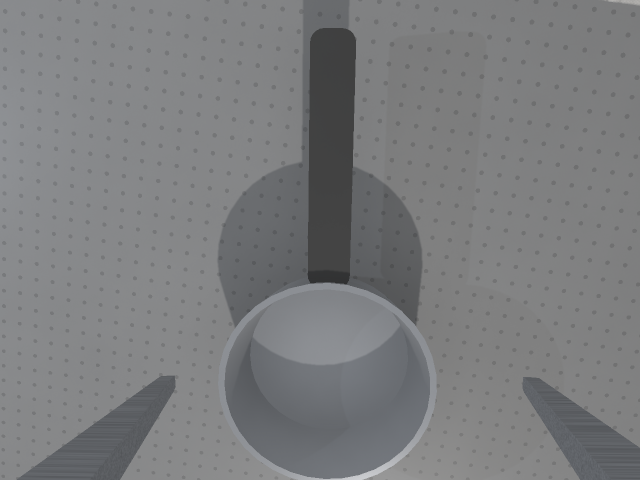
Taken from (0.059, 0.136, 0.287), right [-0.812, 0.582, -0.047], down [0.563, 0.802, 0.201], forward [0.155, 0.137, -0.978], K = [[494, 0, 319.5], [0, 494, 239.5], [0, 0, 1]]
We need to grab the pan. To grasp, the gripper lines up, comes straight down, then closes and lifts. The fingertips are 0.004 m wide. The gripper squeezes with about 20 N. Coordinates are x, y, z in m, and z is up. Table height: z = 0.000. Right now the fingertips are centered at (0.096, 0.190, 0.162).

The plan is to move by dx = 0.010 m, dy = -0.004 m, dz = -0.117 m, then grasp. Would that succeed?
No.

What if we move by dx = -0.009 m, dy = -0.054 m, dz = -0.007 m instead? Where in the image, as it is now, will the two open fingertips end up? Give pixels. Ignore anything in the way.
(85, 200) and (435, 195)

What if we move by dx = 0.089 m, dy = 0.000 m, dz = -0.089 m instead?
(96, 387) and (292, 388)

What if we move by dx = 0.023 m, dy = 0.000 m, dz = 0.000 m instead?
(113, 422) and (450, 425)

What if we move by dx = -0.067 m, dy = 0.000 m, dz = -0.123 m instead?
(359, 193) and (553, 191)

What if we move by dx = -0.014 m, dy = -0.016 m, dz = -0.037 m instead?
(214, 273) and (496, 271)

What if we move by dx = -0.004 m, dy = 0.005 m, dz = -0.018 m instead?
(214, 357) and (522, 358)

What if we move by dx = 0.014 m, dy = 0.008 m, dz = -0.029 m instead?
(186, 378) and (467, 379)
